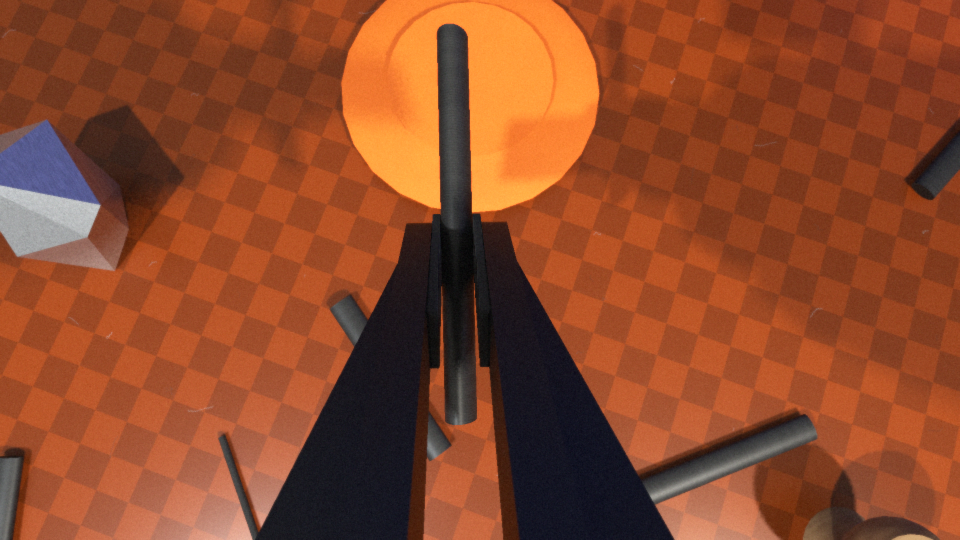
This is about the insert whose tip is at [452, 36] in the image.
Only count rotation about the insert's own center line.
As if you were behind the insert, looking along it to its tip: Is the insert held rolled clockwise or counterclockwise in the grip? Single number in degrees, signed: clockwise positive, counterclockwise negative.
-8
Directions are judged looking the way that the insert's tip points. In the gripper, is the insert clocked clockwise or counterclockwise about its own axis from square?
Counterclockwise
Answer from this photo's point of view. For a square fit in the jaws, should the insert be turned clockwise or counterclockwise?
Clockwise
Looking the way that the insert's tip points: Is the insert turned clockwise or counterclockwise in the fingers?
Counterclockwise
